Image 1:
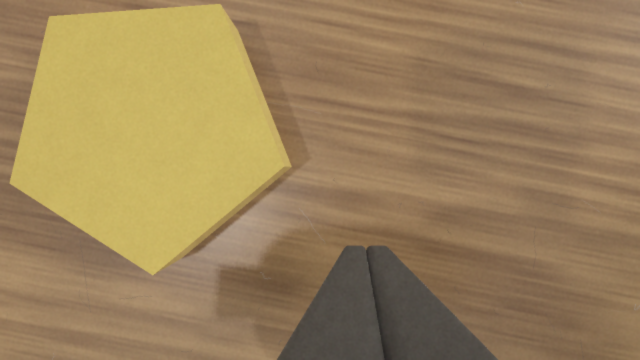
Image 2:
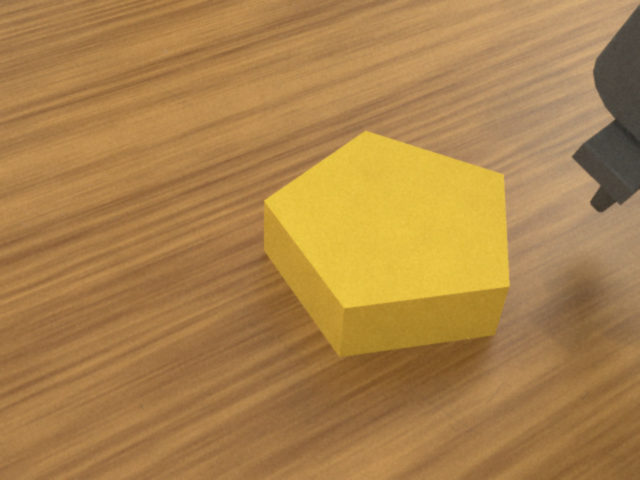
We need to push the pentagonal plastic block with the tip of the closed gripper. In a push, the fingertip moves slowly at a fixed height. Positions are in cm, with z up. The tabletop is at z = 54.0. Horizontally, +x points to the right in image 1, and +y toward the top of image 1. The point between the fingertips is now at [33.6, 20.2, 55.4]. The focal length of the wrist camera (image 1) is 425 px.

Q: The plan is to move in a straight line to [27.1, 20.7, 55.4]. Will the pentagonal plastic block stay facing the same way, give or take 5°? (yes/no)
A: no

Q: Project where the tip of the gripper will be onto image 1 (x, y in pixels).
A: [139, 234]

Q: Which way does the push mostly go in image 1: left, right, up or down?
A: left

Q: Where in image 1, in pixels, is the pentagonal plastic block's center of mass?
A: [158, 133]

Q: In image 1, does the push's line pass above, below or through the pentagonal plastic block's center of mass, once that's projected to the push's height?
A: Below it

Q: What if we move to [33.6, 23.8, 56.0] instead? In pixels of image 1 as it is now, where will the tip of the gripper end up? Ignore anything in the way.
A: [368, 121]

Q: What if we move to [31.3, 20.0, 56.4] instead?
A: [281, 264]
